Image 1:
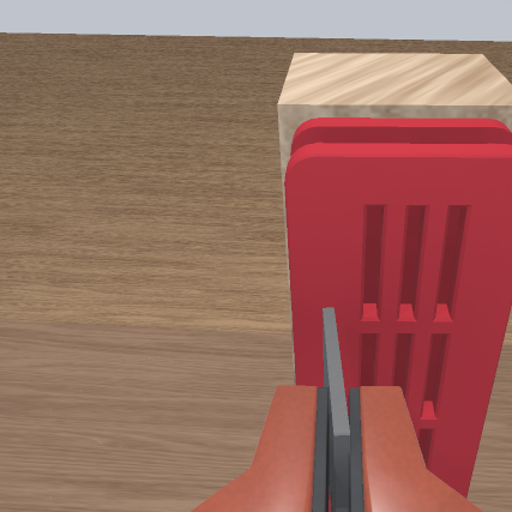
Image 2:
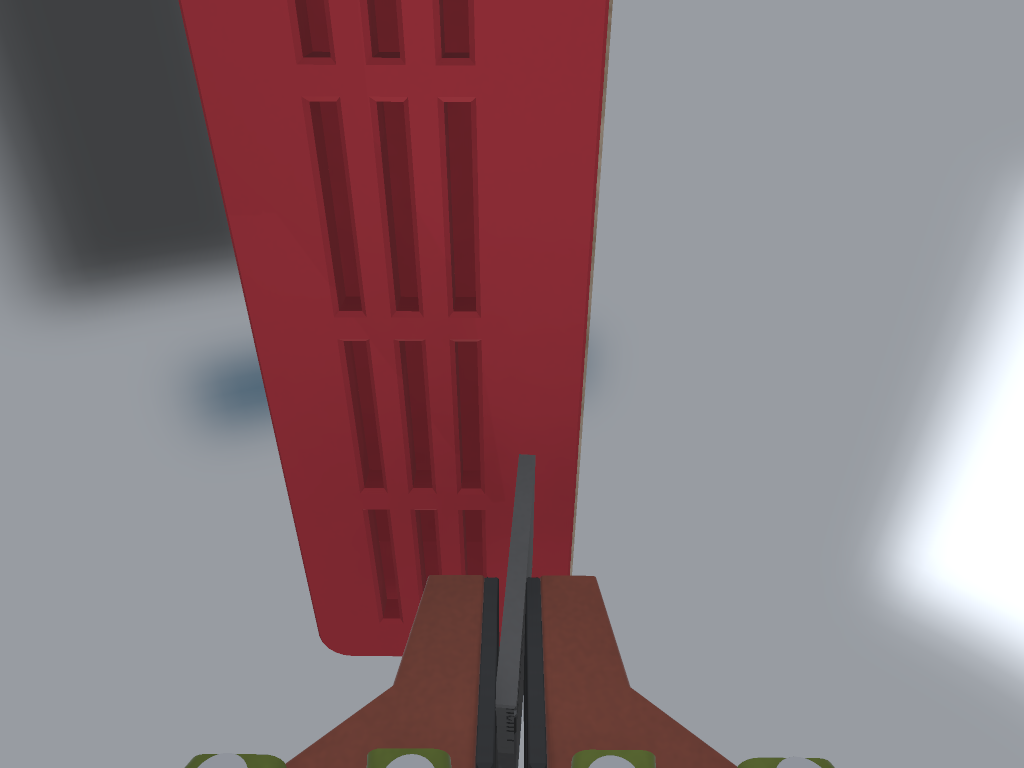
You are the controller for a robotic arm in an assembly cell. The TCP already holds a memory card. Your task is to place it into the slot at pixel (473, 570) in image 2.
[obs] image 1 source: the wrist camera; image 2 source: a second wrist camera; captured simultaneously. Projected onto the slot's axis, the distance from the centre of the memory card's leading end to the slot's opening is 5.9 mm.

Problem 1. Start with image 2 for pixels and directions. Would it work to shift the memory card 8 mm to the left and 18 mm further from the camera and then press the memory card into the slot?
Not yet. Swing the memory card's rear end 4 degrees to the right and 10 degrees nearer to the camera, pivoting on its leading end. Then make that move, and slide it straight in.
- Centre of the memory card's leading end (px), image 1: [328, 361]
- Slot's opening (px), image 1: [372, 267]
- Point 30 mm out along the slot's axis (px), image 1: [384, 395]
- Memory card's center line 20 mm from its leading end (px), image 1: [336, 437]
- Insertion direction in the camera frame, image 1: [0.00, -0.54, 0.84]
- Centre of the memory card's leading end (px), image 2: [526, 512]
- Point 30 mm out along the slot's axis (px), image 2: [461, 755]
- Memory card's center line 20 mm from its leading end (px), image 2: [515, 648]
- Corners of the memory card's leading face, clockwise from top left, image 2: [519, 453], [535, 454], [532, 562], [518, 561]
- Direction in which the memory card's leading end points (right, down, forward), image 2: [0.08, -0.67, 0.74]
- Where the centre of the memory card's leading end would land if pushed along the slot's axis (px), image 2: [525, 484]
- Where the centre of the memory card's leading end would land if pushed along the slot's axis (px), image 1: [329, 340]
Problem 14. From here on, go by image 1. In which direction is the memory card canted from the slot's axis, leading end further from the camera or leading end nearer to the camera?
Further
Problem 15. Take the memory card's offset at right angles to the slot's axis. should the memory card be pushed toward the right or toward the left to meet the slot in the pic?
toward the right
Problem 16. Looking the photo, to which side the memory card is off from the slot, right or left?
Left
